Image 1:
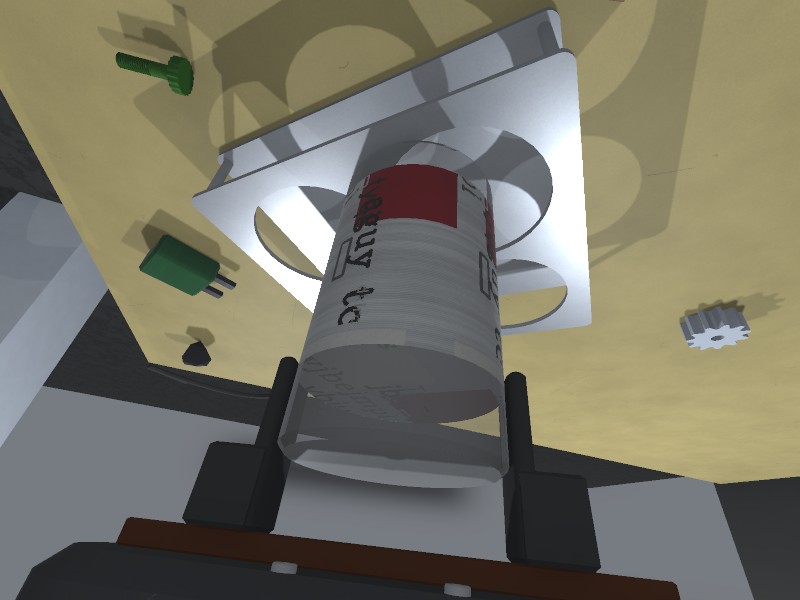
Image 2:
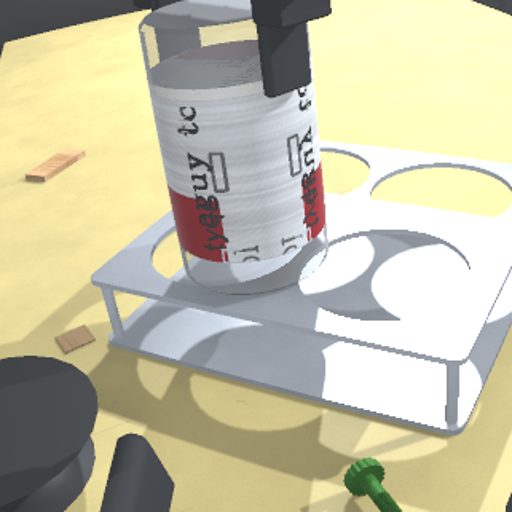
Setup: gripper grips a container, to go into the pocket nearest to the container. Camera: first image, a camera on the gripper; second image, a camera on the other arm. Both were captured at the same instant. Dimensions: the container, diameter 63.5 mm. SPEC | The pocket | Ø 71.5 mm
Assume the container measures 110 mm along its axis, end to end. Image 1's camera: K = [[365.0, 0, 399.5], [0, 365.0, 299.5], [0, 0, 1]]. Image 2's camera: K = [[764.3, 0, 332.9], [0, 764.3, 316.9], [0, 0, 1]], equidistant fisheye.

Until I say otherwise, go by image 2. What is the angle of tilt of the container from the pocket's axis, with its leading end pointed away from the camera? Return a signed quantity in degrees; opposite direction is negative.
0
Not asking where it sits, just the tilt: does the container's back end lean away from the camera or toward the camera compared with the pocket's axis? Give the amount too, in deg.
0°
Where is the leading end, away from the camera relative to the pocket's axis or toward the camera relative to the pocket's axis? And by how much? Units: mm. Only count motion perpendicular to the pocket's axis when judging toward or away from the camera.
toward, 17.2 mm
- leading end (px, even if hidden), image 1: (419, 203)
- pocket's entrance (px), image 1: (466, 203)
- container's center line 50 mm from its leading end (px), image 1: (409, 293)
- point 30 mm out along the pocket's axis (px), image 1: (466, 254)
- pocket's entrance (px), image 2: (227, 242)
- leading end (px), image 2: (256, 256)
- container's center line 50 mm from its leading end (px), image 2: (241, 151)
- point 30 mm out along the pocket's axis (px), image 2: (217, 183)
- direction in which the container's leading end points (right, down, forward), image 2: [0.08, 0.81, 0.58]
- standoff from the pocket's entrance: 0.3 mm
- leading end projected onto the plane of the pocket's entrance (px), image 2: (256, 257)
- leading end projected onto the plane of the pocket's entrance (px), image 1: (419, 203)
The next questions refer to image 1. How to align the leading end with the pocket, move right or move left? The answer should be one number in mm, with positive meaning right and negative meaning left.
20.8
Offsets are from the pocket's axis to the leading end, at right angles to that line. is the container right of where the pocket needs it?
no
